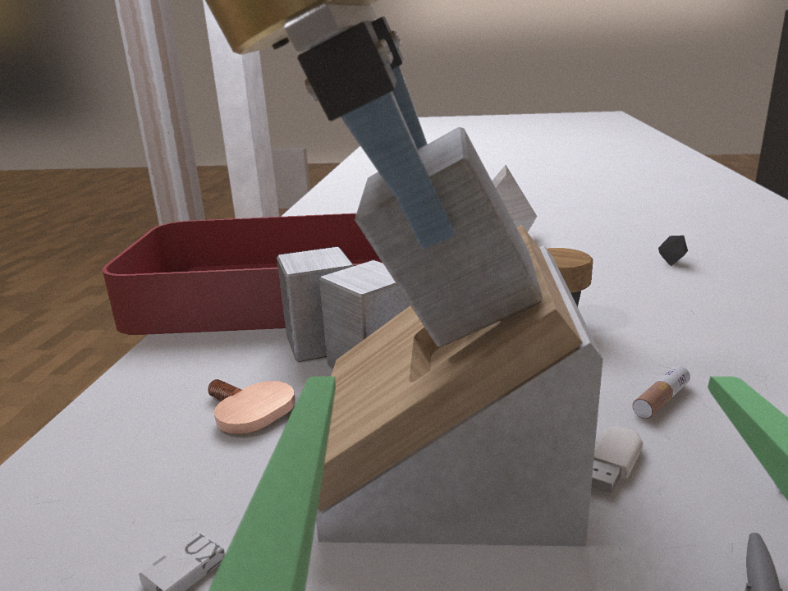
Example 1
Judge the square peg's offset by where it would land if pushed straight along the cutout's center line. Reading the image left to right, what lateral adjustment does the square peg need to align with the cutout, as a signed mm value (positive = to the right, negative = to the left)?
-16.3 mm
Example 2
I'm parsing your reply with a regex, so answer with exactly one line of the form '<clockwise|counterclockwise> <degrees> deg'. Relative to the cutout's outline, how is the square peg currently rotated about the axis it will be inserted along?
clockwise 3 deg
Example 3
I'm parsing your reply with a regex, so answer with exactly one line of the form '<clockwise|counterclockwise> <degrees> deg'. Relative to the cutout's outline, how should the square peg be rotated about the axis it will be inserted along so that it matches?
counterclockwise 3 deg
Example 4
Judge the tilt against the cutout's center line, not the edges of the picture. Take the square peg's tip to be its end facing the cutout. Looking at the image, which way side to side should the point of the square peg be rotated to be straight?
Right
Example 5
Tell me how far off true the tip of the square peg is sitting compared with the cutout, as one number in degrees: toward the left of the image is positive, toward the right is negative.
8°
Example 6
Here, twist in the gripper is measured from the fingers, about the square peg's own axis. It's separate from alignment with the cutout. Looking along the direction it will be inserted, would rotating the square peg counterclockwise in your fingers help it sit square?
Yes
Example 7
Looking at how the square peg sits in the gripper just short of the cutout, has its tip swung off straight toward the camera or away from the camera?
Its tip has swung 8° away from the camera.
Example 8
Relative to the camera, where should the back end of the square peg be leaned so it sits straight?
Away from the camera
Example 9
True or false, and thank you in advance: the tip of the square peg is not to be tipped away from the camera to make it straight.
True
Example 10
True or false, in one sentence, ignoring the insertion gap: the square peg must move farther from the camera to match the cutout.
True, it must move farther from the camera.
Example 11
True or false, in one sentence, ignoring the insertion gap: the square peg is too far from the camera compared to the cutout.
False, it is not too far from the camera.
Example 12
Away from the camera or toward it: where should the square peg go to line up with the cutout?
Away from it
